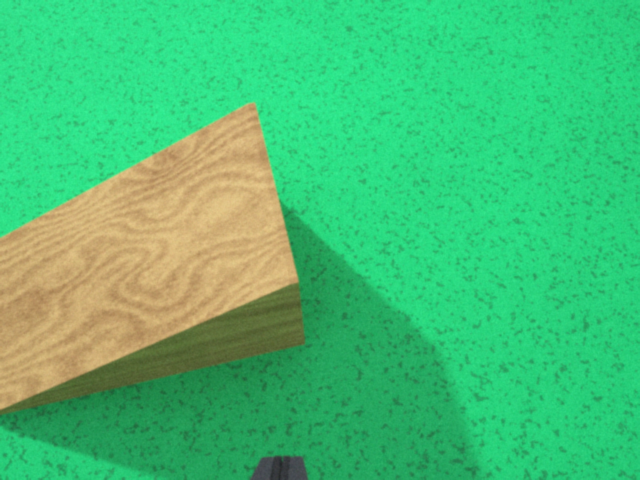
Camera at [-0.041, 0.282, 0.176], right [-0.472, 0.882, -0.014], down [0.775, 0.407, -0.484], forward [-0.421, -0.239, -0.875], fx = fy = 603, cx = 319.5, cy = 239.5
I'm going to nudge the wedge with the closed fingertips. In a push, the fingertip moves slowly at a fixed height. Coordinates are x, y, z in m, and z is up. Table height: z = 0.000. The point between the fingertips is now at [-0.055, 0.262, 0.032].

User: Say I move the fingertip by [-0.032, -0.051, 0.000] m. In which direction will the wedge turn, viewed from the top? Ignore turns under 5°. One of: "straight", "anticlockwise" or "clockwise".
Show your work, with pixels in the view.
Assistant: The push goes from [282, 463] to [176, 258].
In the view, it goes mostly up.
The center of mass is at [177, 261]. Projected to the push's height, it's at [163, 232].
The push's line passes through the center of mass.
Pushing up, through the center of mass, slides it with almost no turn.
Answer: straight
